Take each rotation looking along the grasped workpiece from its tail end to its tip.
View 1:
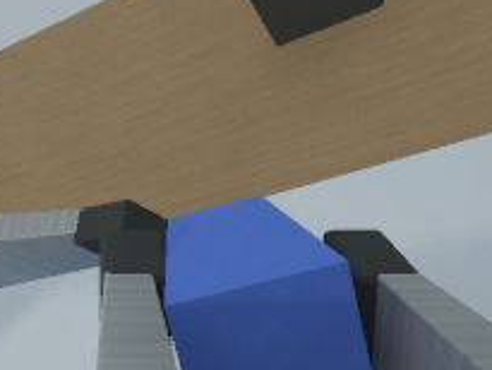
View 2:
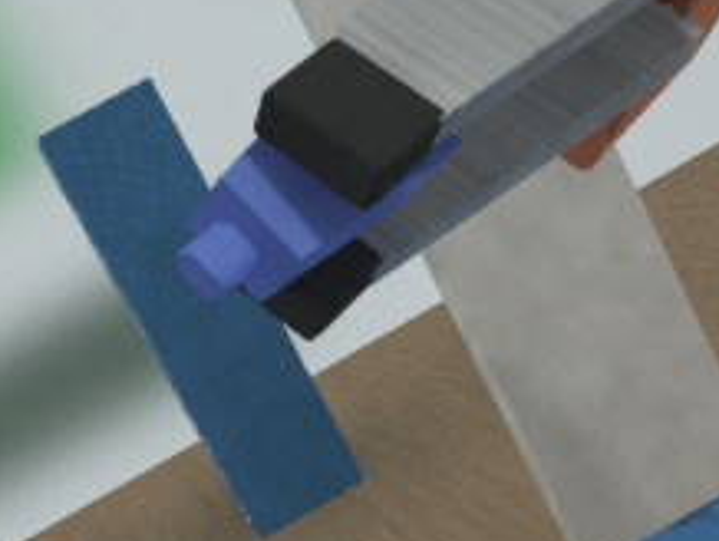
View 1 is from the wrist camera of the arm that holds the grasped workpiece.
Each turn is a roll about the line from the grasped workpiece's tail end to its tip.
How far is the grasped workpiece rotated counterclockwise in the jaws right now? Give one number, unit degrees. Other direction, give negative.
14.9
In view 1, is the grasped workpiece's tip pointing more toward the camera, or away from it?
Away
